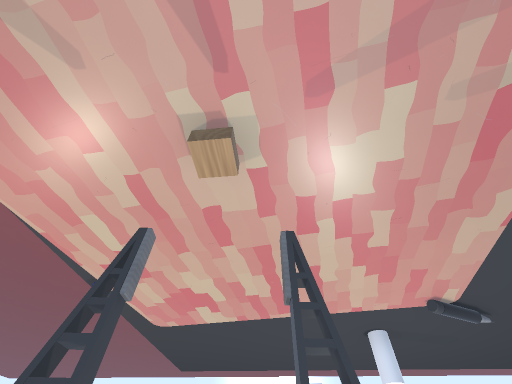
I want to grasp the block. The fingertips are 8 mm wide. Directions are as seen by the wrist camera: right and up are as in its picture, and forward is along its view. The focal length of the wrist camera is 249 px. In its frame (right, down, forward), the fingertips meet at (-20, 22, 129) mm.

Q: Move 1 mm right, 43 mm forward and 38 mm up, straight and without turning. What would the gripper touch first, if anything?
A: Nothing
